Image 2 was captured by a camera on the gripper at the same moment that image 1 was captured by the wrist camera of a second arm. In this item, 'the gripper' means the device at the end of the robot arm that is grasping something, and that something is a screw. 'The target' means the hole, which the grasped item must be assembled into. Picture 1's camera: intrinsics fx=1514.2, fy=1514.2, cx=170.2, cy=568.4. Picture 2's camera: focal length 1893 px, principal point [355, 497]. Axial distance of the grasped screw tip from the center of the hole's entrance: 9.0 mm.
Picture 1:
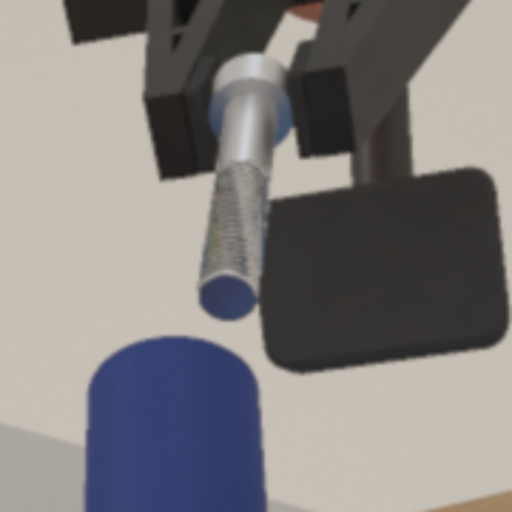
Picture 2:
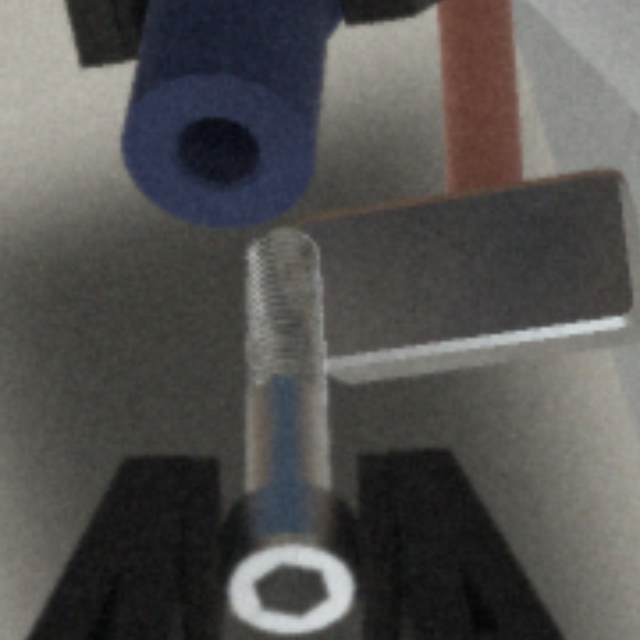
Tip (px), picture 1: [227, 298]
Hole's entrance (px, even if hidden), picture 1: [173, 398]
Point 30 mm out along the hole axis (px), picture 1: [169, 190]
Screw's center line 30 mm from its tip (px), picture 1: [249, 128]
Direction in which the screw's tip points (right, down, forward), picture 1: [-0.11, 0.73, -0.67]
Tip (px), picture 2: [283, 255]
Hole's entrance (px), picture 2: [218, 154]
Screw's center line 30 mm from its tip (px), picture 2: [289, 508]
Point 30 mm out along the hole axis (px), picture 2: [176, 419]
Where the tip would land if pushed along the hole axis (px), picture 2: [291, 182]
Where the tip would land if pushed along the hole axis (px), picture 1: [230, 366]
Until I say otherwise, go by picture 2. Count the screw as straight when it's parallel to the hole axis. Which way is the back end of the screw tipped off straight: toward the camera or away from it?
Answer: The back end is tipped toward the camera.
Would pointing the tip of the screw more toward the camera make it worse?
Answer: No
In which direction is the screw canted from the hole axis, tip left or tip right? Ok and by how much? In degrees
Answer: Left, 4 deg
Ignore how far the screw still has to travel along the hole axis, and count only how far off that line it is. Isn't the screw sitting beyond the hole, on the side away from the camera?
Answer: Yes
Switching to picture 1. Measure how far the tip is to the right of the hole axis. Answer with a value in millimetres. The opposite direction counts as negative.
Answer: 5.4
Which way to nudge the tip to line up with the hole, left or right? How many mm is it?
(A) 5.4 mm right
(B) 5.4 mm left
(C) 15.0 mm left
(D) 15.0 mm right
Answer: B
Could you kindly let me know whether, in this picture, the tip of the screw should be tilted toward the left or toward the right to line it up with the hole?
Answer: The tip should be tilted toward the right.
